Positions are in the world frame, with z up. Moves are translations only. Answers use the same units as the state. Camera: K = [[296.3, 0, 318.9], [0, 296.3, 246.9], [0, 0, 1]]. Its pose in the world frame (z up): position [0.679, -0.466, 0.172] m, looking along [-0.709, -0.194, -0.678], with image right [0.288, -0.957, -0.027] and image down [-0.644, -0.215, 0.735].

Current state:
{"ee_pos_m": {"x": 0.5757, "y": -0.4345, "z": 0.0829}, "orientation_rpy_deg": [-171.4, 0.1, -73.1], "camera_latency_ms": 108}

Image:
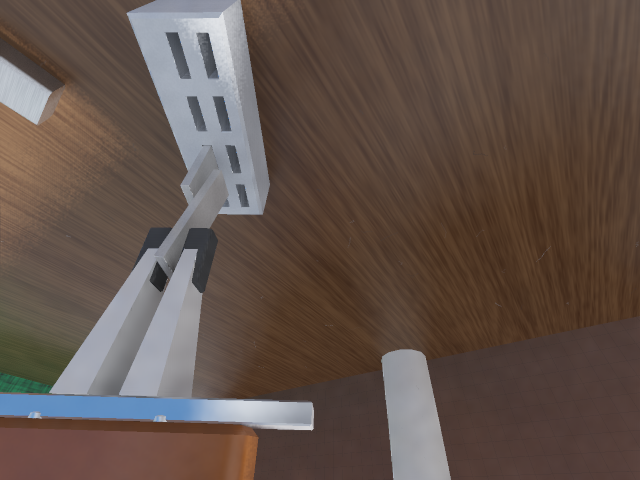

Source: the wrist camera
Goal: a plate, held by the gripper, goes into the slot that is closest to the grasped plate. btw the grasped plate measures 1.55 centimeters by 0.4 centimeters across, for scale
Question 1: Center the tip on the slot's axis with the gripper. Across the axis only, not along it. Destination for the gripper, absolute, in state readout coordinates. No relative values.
{"x": 0.5821, "y": -0.4372, "z": 0.0829}
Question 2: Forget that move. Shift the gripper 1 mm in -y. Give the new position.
{"x": 0.5757, "y": -0.4355, "z": 0.0829}
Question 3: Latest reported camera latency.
108 ms
